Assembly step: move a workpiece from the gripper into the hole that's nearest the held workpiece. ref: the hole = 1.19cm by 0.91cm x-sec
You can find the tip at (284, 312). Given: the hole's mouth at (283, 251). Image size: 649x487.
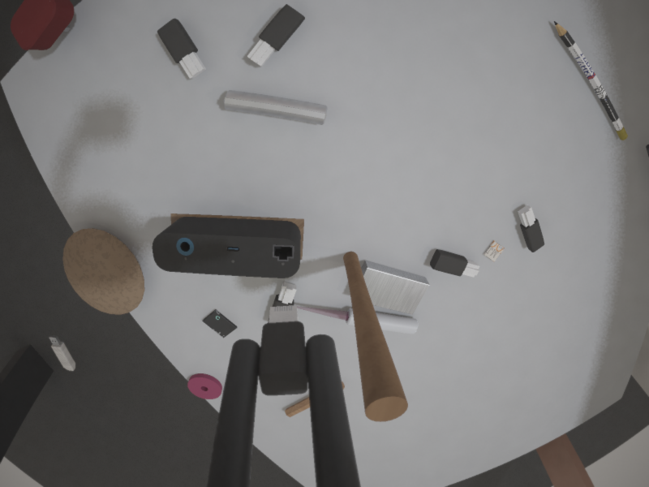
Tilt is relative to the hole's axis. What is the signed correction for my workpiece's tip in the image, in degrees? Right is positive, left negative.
2°
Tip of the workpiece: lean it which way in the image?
Right
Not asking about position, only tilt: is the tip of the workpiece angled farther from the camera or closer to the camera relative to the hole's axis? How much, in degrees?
3° closer
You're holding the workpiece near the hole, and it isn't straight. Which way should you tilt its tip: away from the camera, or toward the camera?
away
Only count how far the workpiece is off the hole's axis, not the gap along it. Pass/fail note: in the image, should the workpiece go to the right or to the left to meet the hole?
To the left
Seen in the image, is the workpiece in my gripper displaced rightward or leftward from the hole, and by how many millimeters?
Rightward, 4 mm
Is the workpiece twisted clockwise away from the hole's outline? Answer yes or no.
No
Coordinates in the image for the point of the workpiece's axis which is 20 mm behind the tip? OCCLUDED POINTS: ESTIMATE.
(283, 340)
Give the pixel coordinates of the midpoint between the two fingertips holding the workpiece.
(283, 345)
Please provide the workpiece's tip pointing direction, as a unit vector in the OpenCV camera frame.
[-0.09, -0.38, 0.92]
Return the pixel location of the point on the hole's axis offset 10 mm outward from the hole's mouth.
(282, 257)
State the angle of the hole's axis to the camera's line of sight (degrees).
20
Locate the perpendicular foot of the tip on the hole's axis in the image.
(274, 312)
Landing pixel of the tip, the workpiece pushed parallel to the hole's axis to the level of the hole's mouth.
(289, 251)
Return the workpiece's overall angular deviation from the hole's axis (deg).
4
